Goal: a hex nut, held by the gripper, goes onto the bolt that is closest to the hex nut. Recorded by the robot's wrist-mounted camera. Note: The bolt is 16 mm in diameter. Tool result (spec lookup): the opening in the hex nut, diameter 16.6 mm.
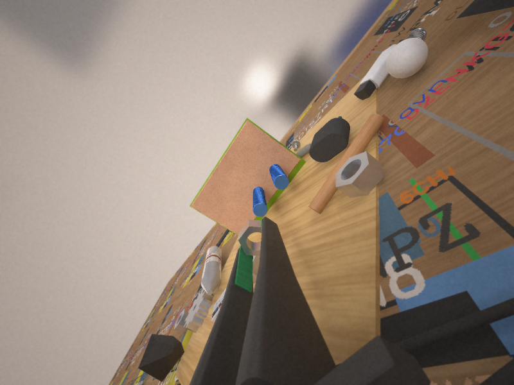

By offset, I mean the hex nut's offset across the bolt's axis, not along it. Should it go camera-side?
Yes.

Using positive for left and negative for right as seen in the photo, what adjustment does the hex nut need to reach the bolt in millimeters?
-5.2 mm

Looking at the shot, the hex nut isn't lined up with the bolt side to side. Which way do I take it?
Right
